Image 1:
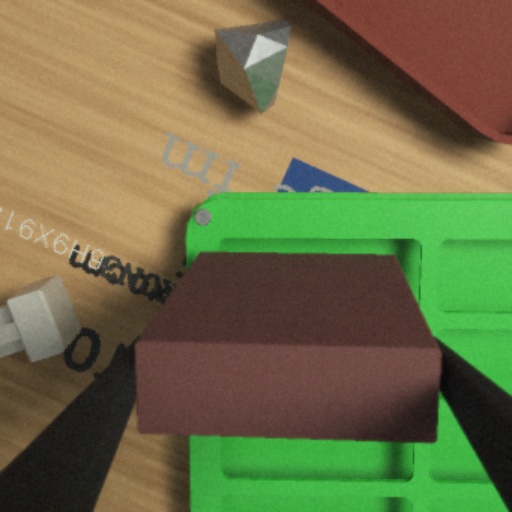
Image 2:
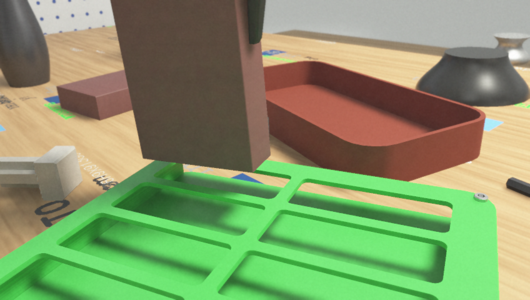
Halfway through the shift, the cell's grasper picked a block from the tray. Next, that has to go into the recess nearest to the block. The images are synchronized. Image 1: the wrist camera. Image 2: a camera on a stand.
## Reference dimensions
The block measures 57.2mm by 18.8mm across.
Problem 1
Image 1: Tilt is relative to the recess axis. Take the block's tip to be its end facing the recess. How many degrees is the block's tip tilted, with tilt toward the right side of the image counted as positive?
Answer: 2°
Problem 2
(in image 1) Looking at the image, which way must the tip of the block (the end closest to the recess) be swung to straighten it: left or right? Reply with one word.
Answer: left
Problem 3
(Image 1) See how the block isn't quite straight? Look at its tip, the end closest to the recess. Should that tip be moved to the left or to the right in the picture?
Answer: Left
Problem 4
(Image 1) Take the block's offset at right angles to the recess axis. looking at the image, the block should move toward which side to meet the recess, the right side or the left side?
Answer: the right side
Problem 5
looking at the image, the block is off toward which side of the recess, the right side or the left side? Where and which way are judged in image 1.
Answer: the left side
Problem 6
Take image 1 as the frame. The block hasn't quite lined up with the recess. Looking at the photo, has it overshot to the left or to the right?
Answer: It has overshot to the left.
